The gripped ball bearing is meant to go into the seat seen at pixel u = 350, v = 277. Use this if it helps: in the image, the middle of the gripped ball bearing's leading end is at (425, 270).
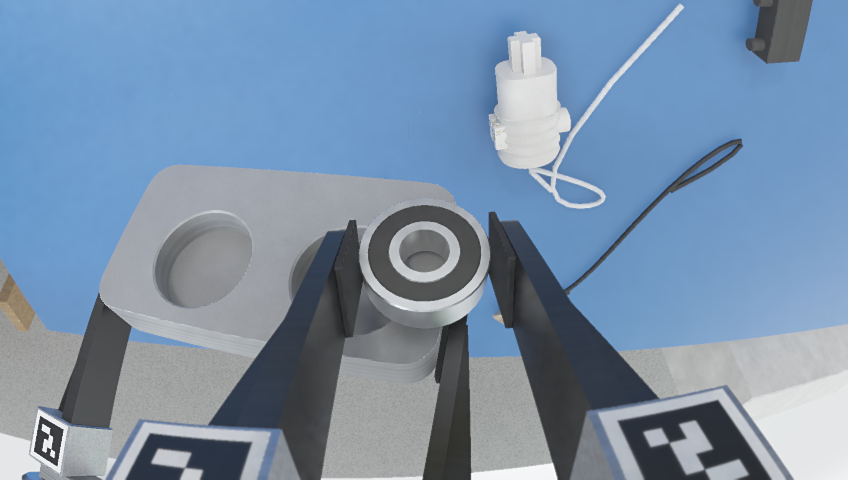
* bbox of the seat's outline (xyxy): [291, 226, 412, 334]
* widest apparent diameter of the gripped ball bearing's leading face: 124 px
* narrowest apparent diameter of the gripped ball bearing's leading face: 107 px
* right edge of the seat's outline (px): (411, 266)

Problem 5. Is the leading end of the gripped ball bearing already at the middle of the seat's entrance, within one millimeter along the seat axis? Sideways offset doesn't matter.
no
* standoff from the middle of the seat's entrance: 2.5 mm
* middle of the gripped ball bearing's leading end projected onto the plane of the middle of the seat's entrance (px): (425, 276)
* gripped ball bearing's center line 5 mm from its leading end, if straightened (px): (424, 259)
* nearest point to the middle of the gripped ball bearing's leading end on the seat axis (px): (348, 272)
